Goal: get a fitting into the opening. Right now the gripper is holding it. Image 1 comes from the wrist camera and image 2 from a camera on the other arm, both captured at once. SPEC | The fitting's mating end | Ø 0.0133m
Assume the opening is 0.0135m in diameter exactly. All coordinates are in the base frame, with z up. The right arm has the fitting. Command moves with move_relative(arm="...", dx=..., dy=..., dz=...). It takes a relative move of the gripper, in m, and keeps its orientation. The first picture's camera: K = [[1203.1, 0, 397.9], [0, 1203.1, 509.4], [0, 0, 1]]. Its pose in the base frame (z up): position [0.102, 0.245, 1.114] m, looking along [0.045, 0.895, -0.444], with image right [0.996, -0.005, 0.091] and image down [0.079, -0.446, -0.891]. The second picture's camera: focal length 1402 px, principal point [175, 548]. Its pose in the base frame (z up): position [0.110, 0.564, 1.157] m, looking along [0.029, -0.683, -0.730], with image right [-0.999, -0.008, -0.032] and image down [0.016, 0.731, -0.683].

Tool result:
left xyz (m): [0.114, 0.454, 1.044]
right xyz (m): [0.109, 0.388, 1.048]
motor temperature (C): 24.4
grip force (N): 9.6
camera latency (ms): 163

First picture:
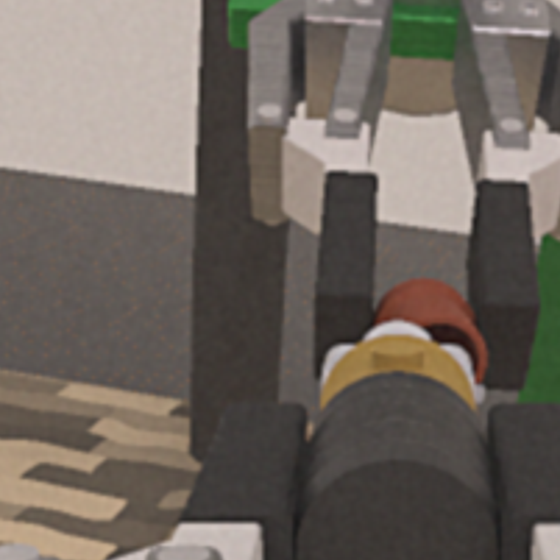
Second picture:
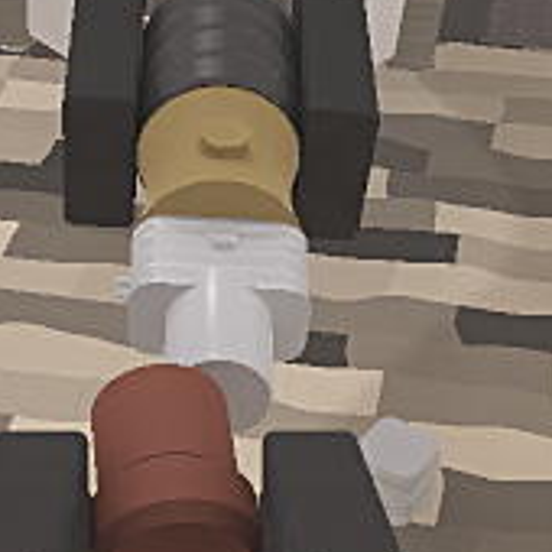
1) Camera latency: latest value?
163 ms

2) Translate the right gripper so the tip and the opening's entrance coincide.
move_relative(arm="right", dx=0.007, dy=0.002, dz=0.000)
